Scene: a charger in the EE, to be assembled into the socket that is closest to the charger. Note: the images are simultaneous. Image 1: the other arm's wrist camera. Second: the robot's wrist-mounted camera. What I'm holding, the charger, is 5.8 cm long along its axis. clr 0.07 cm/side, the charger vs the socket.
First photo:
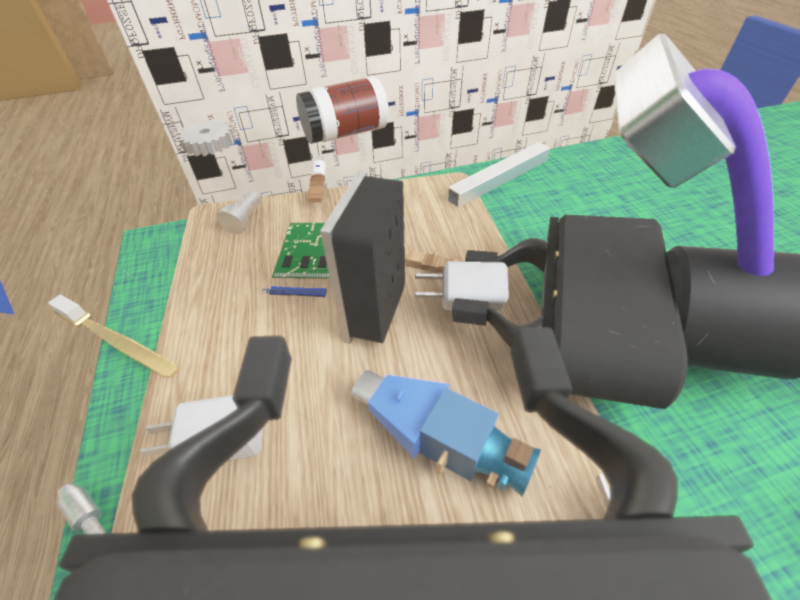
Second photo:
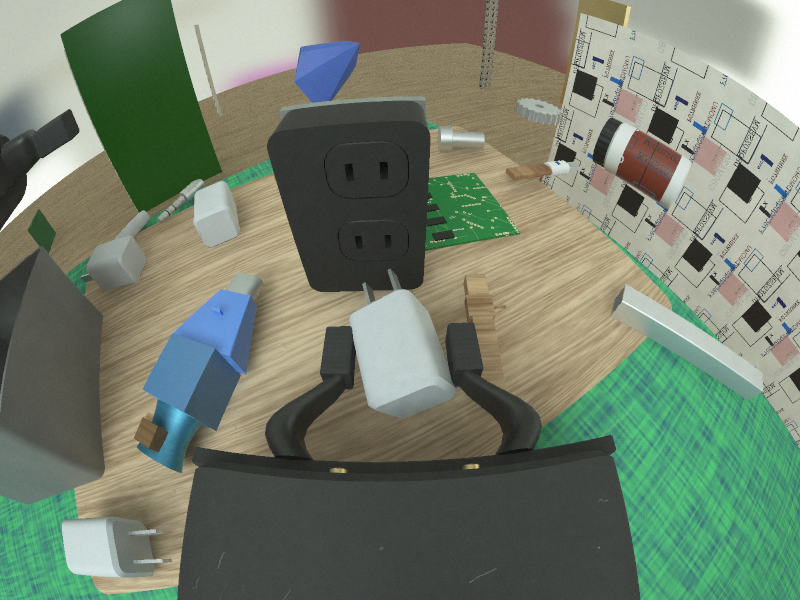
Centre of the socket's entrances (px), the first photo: (395, 272)
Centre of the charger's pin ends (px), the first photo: (414, 285)
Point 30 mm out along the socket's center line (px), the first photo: (441, 280)
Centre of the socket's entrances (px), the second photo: (373, 242)
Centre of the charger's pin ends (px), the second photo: (379, 279)
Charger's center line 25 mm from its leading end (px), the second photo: (393, 326)
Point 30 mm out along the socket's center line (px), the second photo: (371, 296)
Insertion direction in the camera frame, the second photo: [-0.02, -0.80, 0.60]
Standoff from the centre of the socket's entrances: 12.3 mm
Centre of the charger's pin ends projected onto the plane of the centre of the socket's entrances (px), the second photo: (379, 258)
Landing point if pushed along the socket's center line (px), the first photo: (396, 282)

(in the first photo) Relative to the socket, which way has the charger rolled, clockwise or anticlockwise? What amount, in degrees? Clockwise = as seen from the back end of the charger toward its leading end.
25 deg anticlockwise

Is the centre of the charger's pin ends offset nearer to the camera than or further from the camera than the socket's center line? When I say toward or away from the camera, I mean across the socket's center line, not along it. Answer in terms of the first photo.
Further

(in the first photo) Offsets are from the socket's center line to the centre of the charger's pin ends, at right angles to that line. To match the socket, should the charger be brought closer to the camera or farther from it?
Closer

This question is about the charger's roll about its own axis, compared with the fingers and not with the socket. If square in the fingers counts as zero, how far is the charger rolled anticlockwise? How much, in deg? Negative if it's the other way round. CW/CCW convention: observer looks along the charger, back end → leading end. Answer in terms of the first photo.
25

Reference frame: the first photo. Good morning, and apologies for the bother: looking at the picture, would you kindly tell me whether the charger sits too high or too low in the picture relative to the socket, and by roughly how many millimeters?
Too low, by 5.9 mm

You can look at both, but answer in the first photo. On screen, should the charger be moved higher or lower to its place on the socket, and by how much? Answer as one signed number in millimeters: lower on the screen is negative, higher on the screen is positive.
+5.9 mm

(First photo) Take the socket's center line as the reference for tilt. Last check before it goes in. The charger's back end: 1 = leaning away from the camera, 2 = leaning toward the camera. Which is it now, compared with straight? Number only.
1

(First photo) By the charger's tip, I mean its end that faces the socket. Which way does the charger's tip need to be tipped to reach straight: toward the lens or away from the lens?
Away from the lens, by 10°.

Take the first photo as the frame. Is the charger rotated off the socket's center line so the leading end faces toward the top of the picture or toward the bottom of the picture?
Down

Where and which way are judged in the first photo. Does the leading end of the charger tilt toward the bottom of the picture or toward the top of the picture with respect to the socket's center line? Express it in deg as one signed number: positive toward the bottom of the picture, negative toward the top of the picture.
9

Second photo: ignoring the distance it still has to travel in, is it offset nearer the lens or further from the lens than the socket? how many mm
further from the lens, 10.5 mm

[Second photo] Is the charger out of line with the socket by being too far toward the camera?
No
